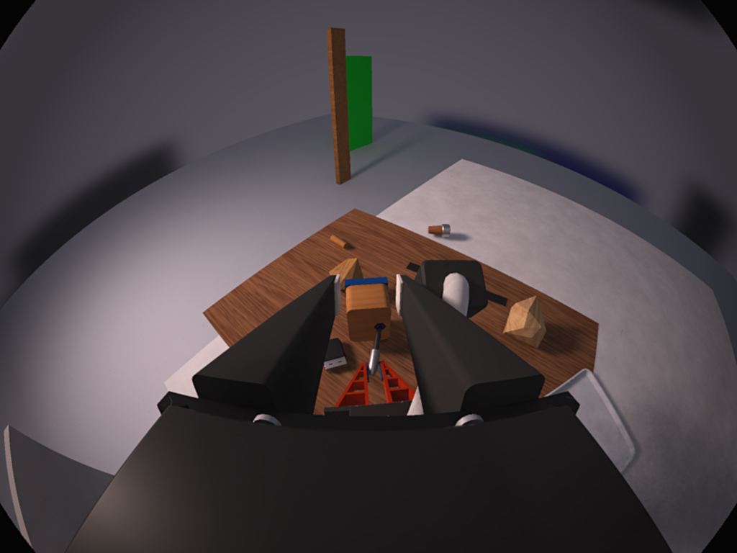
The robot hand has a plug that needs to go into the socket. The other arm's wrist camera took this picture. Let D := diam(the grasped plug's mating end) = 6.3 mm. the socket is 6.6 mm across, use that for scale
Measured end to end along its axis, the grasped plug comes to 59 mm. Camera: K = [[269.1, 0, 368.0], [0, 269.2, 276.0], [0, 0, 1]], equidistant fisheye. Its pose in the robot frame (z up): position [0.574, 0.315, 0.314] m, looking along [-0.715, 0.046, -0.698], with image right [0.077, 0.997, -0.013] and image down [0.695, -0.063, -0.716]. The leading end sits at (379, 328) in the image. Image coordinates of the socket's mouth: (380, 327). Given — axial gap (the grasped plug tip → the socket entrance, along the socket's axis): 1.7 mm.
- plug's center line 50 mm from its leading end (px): (372, 367)
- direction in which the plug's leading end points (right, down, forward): [0.16, -0.75, 0.64]
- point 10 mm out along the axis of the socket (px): (381, 334)
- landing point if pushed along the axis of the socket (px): (379, 327)
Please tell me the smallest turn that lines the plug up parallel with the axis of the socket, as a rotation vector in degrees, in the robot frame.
[0, -5, 14]
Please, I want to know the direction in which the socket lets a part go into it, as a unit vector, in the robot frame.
[-1.00, 0.00, 0.00]
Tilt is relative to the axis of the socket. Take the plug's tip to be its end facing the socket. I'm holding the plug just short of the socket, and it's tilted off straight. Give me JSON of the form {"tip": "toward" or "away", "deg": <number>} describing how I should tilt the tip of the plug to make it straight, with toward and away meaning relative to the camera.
{"tip": "away", "deg": 4}
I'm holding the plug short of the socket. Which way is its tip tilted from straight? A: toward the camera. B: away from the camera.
A
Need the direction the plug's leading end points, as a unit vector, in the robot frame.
[-0.97, 0.23, 0.09]
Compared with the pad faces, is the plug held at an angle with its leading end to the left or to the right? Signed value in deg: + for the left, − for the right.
-14
